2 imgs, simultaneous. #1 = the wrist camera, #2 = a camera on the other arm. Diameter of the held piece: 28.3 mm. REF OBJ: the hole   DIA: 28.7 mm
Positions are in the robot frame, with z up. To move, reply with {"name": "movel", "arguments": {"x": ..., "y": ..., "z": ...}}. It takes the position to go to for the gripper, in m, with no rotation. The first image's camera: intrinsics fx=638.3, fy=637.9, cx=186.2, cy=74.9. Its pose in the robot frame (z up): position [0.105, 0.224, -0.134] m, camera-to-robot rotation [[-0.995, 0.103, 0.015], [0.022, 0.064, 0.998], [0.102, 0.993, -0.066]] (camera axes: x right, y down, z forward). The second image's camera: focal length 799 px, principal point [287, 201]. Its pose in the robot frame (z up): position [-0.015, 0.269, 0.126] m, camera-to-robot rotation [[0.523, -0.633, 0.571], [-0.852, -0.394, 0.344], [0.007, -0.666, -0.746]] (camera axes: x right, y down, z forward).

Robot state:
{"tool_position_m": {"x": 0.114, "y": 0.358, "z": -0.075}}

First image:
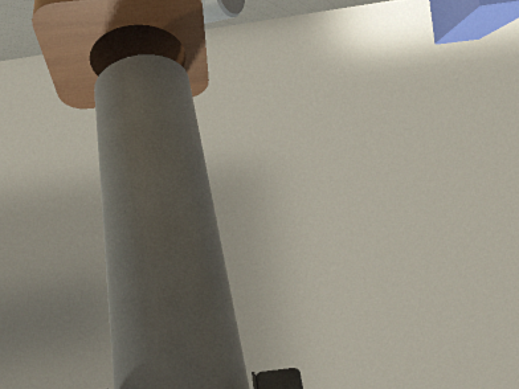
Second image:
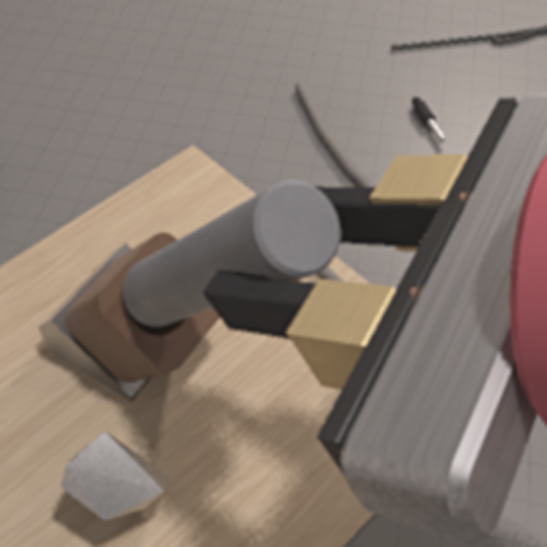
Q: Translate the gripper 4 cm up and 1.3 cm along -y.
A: {"name": "movel", "arguments": {"x": 0.114, "y": 0.345, "z": -0.035}}
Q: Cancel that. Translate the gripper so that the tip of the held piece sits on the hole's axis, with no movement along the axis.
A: {"name": "movel", "arguments": {"x": 0.114, "y": 0.354, "z": -0.078}}
